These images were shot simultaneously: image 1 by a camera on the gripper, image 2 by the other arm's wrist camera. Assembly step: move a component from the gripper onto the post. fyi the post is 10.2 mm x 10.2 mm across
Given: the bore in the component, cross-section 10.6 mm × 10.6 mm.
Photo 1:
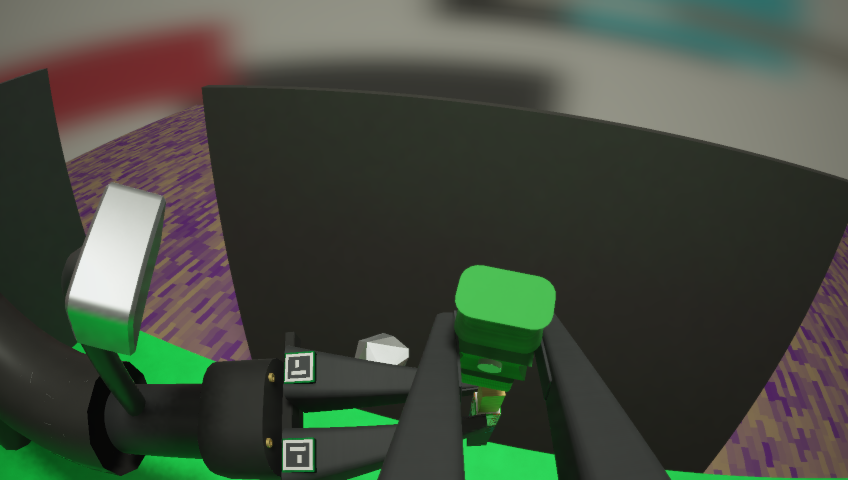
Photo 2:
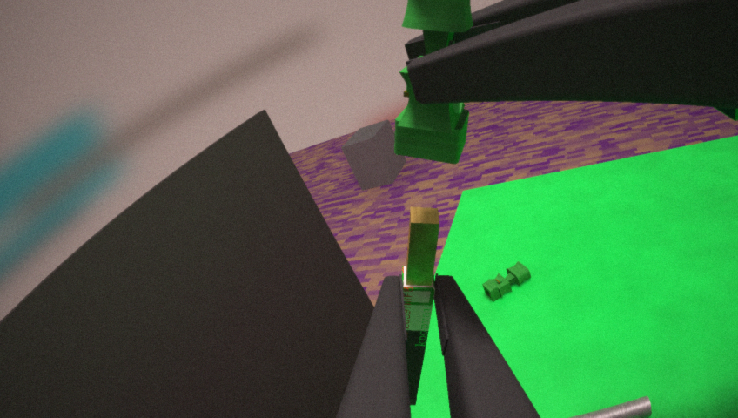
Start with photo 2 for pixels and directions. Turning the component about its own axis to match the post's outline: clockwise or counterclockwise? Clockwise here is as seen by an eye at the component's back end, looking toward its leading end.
counterclockwise
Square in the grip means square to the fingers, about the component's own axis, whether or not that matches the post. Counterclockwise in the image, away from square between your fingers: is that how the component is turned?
No
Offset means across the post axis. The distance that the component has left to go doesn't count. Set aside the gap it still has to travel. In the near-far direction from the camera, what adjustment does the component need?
Move it farther from the camera.
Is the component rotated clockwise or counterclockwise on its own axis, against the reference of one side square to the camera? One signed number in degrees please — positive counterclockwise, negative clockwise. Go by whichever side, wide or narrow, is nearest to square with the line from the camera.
-10
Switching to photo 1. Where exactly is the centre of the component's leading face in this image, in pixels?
(489,364)
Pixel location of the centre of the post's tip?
(493,385)
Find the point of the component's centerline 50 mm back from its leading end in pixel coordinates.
(503,306)
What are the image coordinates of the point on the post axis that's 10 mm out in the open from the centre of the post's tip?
(495,378)
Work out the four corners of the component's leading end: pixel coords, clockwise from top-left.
(470,336), (518,346), (509,392), (459,382)
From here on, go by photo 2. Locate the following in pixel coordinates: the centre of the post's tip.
(424,215)
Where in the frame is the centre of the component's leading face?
(431,147)
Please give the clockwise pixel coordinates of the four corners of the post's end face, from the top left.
(410,206), (437,208), (439,223), (410,222)
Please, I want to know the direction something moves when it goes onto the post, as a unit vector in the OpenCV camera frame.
[0.00, 0.84, 0.54]
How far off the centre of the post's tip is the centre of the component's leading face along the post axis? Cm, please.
2.85 cm
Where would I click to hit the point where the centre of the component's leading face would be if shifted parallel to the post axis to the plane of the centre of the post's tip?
(424,221)
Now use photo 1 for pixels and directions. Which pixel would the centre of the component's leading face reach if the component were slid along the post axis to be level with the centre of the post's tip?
(483,385)
